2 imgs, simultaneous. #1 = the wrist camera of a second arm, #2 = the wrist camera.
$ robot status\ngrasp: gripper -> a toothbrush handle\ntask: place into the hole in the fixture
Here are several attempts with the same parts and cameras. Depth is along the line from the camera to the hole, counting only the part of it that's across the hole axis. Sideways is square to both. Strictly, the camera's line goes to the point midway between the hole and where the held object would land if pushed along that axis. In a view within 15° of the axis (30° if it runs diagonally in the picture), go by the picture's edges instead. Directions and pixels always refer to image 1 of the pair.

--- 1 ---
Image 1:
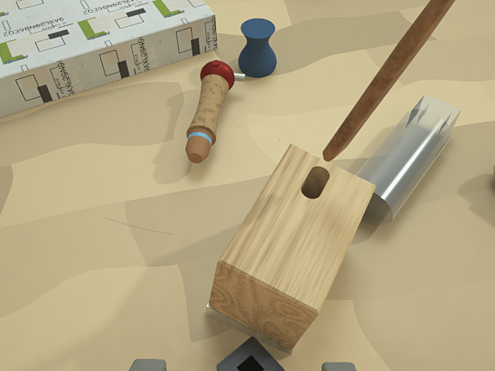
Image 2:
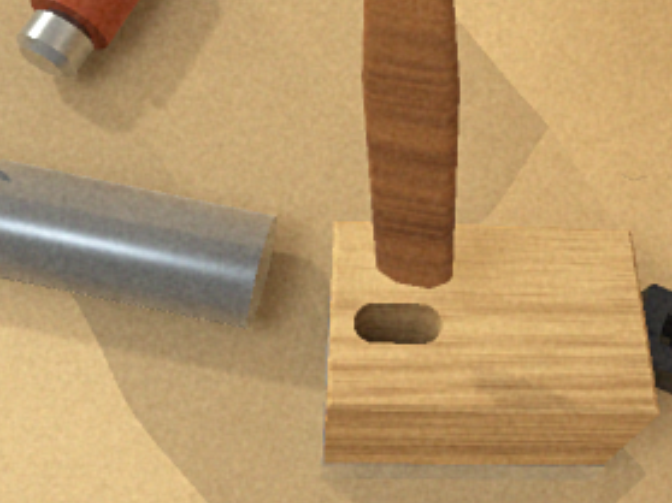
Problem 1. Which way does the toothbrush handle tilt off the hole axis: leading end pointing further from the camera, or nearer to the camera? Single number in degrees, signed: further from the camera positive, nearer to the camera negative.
-5

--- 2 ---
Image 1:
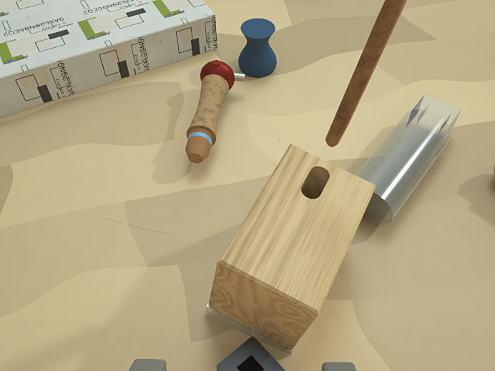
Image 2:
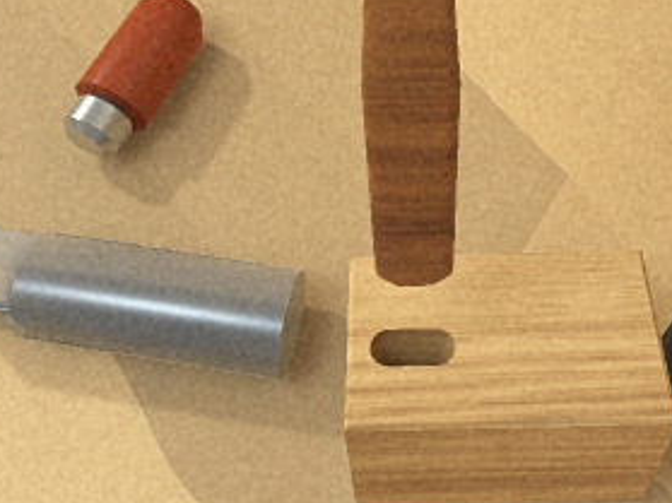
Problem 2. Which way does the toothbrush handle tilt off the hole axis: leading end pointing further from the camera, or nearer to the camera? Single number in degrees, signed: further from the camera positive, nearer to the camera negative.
0
